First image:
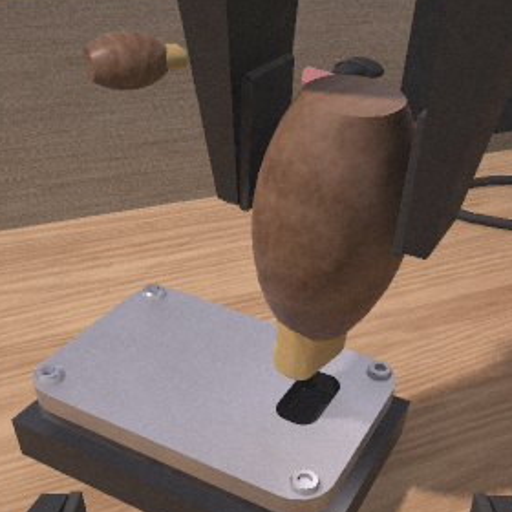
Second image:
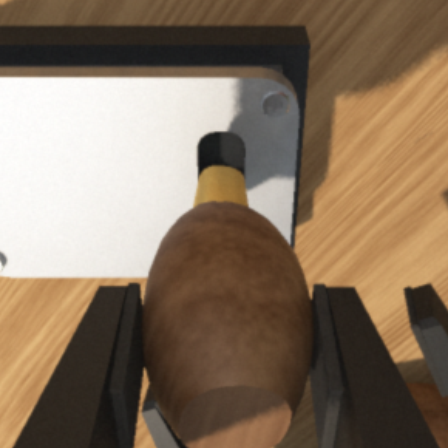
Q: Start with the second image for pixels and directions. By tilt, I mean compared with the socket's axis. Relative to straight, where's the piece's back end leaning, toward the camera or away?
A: It's leaning away from the camera.
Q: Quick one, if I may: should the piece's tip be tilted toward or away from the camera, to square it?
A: Away
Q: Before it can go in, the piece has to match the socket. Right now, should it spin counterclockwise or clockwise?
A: counterclockwise
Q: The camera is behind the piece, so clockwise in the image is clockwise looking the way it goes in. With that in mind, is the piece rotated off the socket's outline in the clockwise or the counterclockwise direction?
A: It's rotated off in the clockwise direction.
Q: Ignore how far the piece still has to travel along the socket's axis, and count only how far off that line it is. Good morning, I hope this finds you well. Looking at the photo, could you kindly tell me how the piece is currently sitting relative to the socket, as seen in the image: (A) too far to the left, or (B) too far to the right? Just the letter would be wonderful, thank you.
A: A
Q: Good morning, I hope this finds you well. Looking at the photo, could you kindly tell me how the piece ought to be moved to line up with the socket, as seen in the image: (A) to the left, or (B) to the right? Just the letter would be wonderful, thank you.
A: B
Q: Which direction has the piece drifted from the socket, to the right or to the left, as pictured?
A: It has drifted to the left.
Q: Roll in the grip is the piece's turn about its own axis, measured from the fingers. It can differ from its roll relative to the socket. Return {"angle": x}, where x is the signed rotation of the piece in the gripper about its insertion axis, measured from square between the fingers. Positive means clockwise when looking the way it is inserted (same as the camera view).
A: {"angle": 11}
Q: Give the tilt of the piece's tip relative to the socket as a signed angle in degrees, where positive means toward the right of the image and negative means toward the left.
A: -4°
